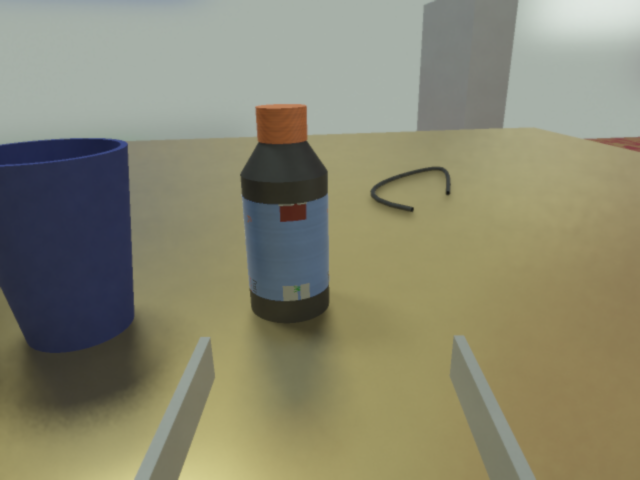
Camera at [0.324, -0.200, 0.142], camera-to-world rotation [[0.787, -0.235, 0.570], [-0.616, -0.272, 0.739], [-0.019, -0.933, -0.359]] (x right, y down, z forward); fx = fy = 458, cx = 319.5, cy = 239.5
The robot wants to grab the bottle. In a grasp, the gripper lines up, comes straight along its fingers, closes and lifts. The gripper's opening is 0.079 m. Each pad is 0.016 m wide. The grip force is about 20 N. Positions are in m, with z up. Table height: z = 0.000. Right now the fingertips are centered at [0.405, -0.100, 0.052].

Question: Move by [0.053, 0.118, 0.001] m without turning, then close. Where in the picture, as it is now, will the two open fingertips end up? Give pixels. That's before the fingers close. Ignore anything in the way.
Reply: [207, 228] and [341, 227]

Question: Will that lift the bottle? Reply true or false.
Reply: true

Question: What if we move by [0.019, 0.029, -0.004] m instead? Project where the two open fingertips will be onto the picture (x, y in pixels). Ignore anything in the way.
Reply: [224, 314] and [418, 313]

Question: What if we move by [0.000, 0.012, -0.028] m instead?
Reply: [206, 404] and [417, 403]

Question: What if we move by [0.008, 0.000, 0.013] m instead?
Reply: [232, 313] and [469, 311]

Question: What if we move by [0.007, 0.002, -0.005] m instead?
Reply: [231, 357] and [458, 356]
